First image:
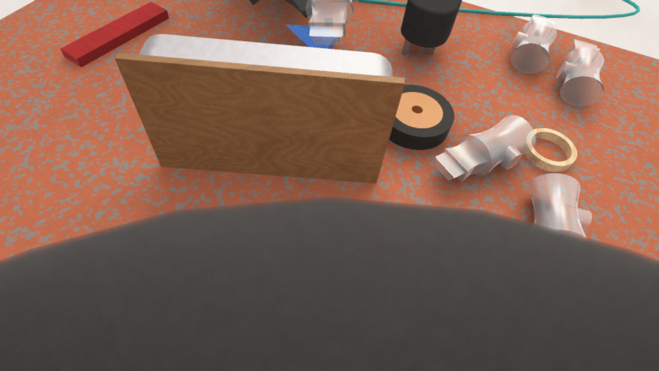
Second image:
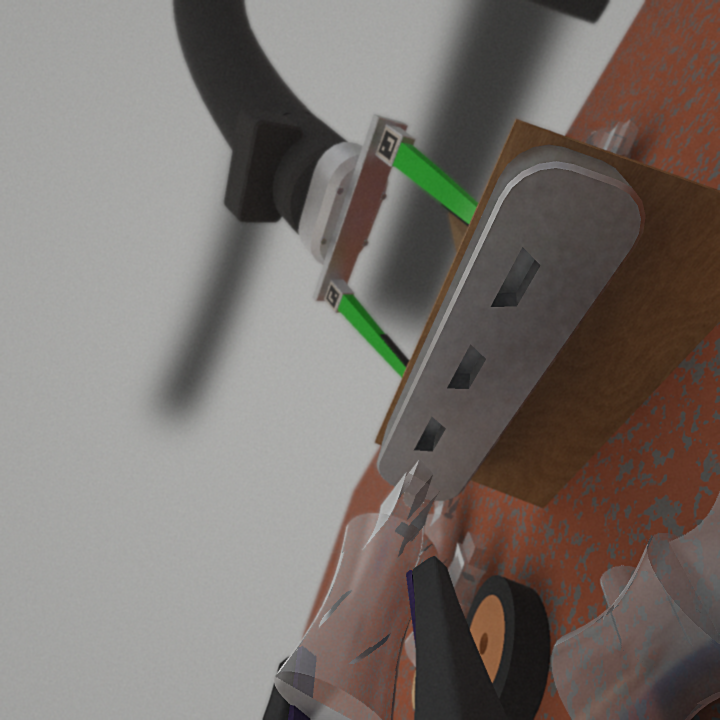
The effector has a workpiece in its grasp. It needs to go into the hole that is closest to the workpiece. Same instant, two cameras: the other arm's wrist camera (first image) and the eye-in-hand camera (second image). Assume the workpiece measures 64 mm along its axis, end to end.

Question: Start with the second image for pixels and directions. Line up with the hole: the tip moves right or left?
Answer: Right
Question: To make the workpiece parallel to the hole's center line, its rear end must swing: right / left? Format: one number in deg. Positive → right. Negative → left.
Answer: 7
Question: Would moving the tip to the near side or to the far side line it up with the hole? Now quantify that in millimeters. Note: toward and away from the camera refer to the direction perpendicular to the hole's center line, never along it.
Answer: Far side, 2 mm
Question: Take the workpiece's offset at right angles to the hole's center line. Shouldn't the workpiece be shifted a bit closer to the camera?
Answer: No
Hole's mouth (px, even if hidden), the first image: (327,69)
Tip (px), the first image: (325,40)
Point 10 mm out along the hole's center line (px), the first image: (328,58)
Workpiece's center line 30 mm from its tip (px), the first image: (330,4)
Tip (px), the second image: (416,478)
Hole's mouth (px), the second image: (430,437)
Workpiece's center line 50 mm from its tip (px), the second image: (355,642)
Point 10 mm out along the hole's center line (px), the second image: (427,458)
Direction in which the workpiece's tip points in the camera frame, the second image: [0.37, -0.54, 0.76]
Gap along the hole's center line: 21 mm
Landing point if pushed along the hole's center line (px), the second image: (425,430)
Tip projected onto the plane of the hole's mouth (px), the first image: (323,65)
